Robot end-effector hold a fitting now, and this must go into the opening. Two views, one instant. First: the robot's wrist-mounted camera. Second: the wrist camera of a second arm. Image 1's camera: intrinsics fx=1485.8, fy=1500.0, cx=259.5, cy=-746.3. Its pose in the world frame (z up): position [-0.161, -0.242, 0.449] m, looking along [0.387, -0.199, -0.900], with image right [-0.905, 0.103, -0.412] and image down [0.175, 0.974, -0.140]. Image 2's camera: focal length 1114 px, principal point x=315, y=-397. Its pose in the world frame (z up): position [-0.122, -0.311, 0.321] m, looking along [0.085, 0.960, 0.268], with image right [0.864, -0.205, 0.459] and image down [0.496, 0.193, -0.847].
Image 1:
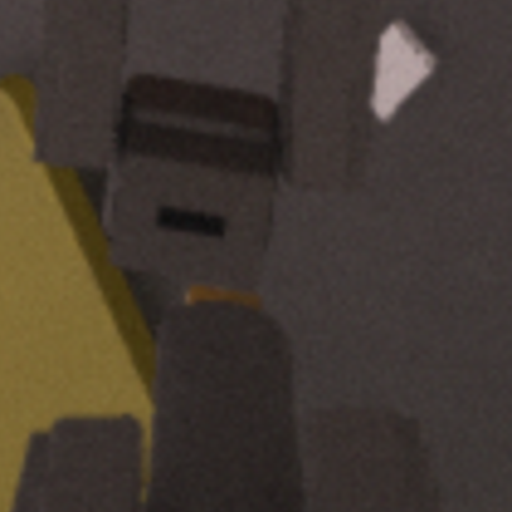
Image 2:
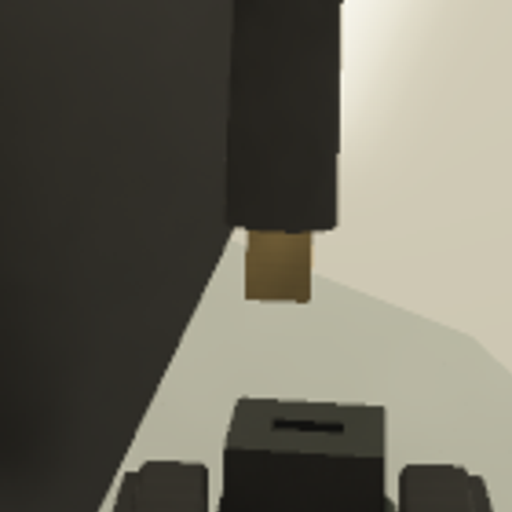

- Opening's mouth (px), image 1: x=191, y=221
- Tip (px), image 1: x=224, y=299
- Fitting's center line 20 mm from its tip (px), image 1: x=225, y=402
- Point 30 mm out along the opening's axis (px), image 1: x=186, y=358
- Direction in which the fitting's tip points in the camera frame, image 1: [-0.03, 0.18, 0.98]
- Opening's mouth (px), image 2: x=308, y=426
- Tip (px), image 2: x=277, y=298
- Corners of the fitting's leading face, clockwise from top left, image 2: x=247, y=294, x=309, y=297, x=308, y=303, x=245, y=300
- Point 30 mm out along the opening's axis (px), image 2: x=315, y=150
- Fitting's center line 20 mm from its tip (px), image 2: x=283, y=122
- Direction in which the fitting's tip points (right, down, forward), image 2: [-0.03, 0.97, -0.23]
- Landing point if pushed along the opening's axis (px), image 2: x=273, y=416
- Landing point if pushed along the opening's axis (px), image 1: x=223, y=245
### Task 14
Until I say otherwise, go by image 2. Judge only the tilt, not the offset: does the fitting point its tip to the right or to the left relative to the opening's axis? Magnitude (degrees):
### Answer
0°
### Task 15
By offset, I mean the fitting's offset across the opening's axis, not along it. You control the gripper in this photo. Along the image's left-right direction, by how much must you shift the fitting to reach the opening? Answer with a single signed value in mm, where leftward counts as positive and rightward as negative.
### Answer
-4.1 mm
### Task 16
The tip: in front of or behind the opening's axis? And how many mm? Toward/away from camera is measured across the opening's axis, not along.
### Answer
2.2 mm behind
